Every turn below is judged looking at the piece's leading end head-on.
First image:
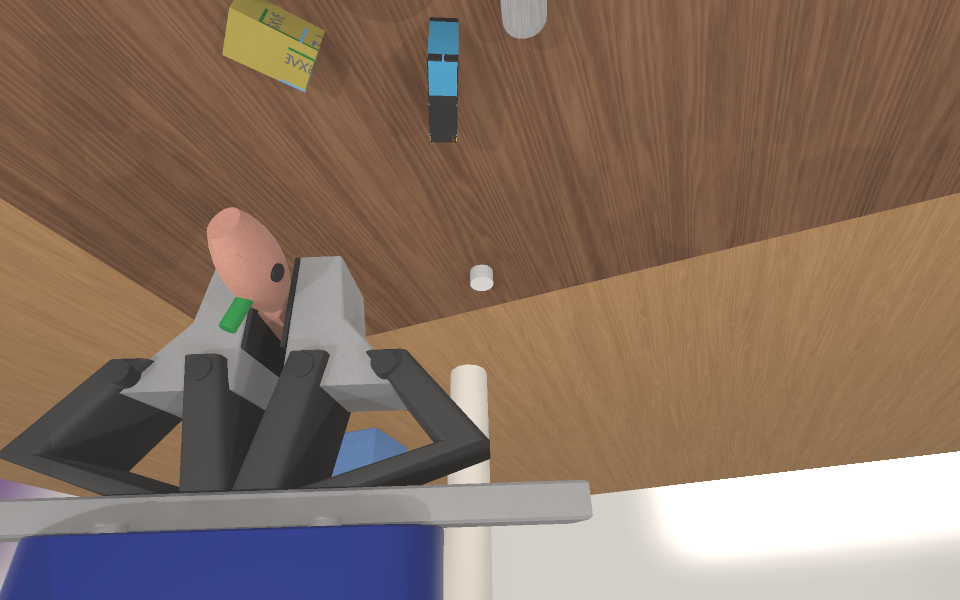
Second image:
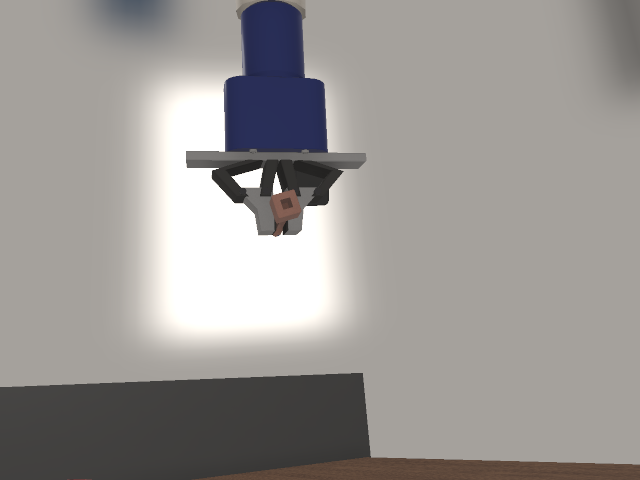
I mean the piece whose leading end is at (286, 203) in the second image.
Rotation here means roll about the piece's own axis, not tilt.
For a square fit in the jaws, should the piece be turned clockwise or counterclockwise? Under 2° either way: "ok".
clockwise
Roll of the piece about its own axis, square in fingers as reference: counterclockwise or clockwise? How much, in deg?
counterclockwise, 16°
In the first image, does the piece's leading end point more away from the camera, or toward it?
away
